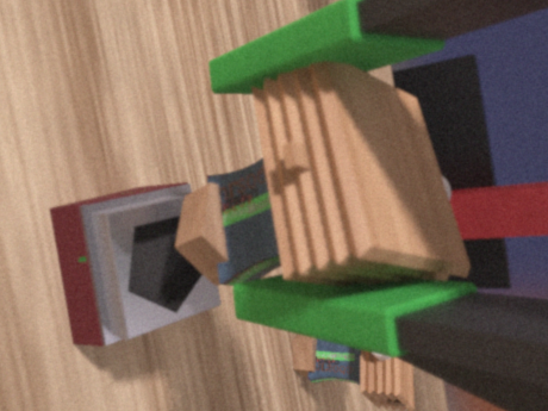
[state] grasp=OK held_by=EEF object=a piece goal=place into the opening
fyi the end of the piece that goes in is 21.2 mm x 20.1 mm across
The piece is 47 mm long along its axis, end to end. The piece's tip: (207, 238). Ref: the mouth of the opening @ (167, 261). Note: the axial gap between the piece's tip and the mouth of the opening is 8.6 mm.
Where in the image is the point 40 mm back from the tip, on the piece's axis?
(360, 175)
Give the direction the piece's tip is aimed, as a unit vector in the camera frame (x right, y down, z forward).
[-0.57, 0.37, 0.73]
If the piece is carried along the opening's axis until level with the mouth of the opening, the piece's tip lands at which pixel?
(185, 237)
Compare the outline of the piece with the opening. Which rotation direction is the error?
Clockwise
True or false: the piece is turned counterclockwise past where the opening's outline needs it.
False
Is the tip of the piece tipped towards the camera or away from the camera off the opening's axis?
Towards
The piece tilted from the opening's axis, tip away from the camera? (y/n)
No
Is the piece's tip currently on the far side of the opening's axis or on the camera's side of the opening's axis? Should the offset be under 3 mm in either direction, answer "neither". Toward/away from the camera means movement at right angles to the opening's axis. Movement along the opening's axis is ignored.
Far side
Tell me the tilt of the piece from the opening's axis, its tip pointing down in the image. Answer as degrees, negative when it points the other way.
18
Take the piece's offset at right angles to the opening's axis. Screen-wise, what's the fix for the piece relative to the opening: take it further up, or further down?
Take it further down on the screen.
